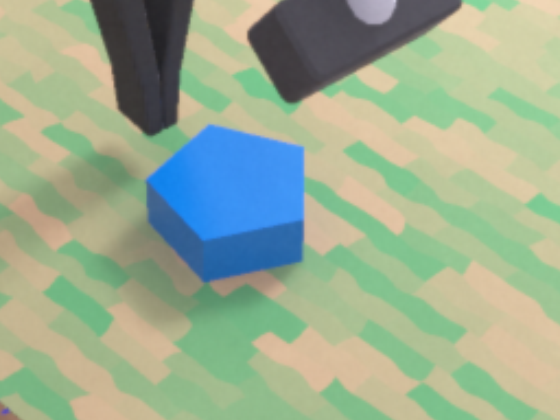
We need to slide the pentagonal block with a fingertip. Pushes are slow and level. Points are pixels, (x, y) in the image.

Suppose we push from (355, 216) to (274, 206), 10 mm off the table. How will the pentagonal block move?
It slides along with almost no turn.
